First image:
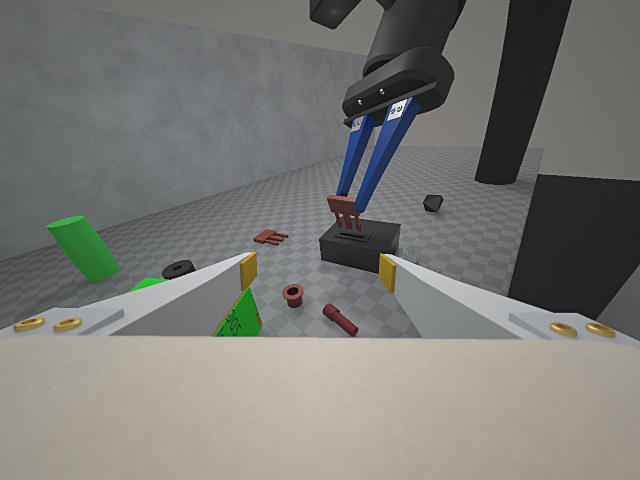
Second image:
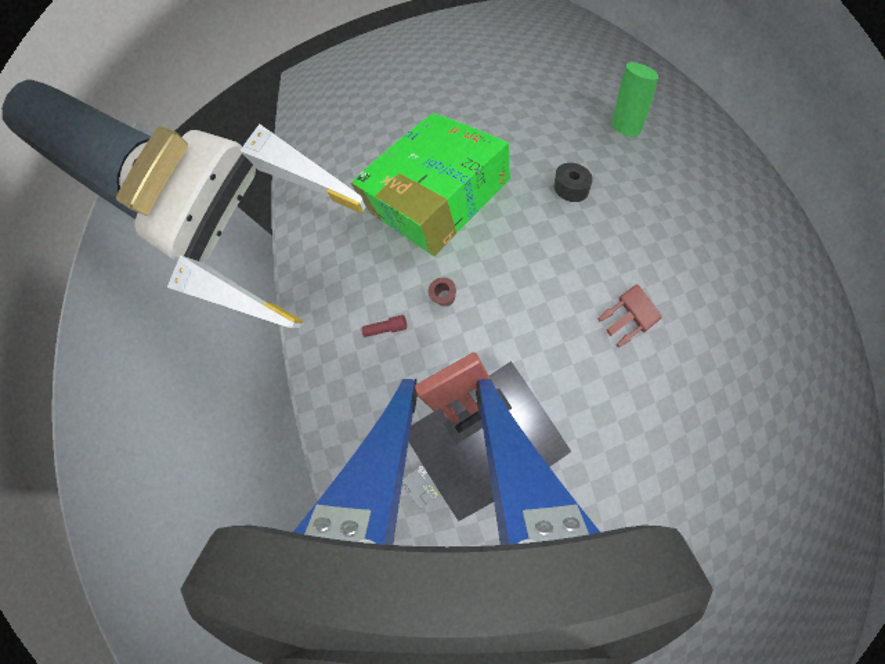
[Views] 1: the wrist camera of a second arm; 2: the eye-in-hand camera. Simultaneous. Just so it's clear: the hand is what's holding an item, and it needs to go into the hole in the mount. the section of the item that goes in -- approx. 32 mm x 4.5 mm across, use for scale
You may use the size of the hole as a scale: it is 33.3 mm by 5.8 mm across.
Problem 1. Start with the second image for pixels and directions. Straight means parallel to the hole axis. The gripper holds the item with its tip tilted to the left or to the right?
The tip is tilted to the right.
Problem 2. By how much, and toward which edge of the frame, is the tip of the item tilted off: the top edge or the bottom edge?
19° toward the bottom edge
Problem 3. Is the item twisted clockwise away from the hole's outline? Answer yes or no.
Yes
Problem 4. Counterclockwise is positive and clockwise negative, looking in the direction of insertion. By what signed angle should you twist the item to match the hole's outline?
+4°
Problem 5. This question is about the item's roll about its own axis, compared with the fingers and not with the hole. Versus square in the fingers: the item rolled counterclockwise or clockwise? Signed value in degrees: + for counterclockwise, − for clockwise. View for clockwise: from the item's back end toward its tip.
+22
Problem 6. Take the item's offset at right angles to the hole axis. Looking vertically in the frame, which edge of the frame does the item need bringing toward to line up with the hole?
The bottom edge
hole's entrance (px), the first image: (352, 235)
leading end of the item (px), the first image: (349, 228)
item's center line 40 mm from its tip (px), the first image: (343, 204)
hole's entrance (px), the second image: (477, 416)
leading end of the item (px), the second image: (474, 409)
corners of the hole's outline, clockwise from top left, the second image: (454, 426), (496, 398), (501, 406), (458, 433)
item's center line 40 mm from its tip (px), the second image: (452, 381)
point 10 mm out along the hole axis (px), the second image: (476, 416)
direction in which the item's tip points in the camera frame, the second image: [0.35, 0.53, 0.77]
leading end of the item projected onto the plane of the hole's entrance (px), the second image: (475, 409)
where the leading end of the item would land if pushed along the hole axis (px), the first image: (350, 236)
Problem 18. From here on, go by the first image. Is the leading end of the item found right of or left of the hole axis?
left
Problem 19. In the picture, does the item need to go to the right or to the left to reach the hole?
It needs to go to the right.
